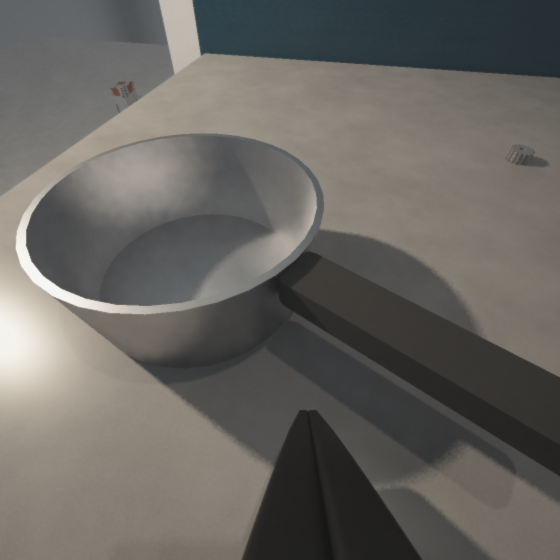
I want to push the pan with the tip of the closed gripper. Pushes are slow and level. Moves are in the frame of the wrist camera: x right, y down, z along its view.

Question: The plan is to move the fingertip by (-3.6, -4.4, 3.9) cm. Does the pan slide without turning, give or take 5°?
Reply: Yes.

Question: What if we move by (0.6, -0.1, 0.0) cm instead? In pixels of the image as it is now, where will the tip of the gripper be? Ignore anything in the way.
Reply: (324, 417)

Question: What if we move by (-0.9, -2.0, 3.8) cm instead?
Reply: (283, 345)
